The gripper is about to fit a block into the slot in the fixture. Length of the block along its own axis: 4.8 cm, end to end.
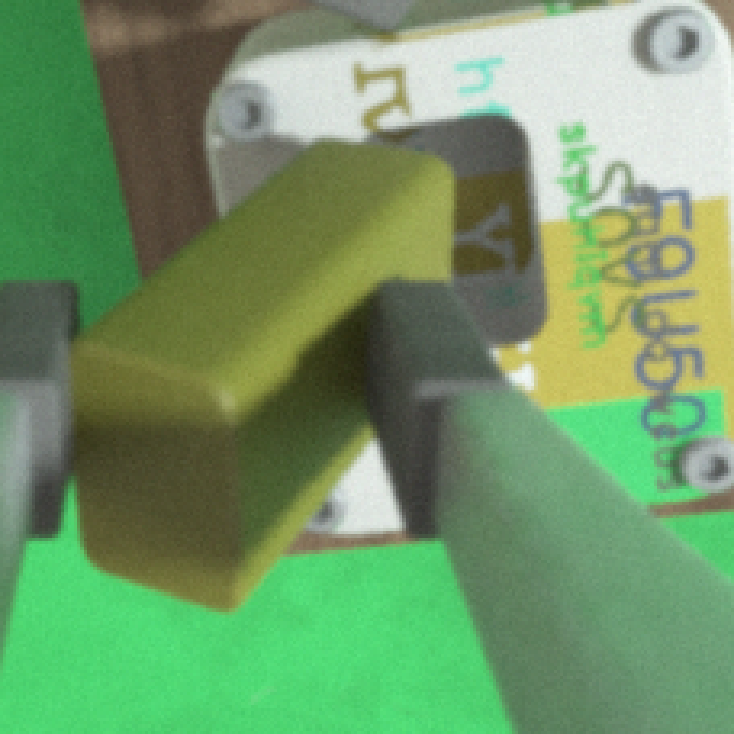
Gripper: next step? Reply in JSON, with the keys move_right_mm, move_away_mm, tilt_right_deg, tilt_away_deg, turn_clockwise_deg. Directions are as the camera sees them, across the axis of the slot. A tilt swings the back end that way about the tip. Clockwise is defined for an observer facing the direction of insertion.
{"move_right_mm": 7.8, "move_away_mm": 1.6, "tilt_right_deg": 23, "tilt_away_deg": -8, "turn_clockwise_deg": -11}

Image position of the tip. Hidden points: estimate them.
(378, 248)

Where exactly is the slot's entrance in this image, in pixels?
(449, 240)

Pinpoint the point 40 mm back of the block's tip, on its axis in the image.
(196, 435)

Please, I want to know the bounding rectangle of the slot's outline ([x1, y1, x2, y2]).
[342, 105, 553, 363]

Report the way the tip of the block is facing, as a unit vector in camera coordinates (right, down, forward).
[0.50, -0.48, 0.72]

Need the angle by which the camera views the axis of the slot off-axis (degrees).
18°

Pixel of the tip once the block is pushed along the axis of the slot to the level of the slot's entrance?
(379, 227)

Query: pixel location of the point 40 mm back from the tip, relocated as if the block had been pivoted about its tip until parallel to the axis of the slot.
(368, 399)
